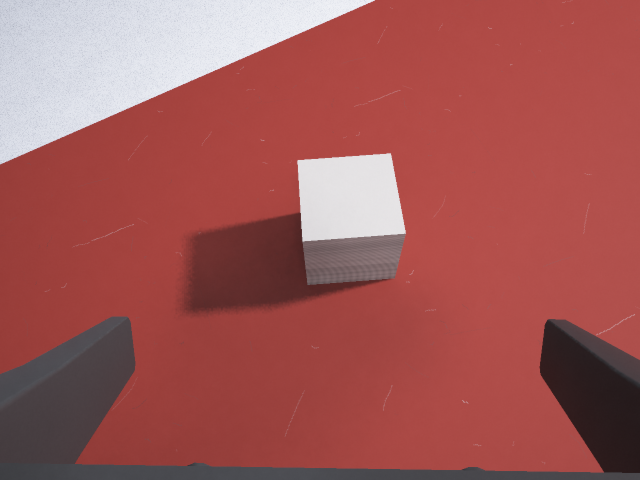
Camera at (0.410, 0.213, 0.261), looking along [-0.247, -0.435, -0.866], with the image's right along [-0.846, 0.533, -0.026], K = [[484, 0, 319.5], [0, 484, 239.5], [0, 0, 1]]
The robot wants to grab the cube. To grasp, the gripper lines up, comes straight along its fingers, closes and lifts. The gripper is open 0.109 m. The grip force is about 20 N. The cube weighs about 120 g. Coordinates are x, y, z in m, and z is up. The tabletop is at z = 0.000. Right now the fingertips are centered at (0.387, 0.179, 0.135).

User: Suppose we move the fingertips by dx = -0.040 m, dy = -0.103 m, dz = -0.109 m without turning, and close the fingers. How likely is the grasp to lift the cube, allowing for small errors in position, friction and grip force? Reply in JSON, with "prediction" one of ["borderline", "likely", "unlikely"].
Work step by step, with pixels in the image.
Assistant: Open fingertips: (201, 220) and (390, 220)
Their height above the table: 0.026 m
Way in: a finger hits the cube at (398, 234).
Answer: {"prediction": "unlikely"}
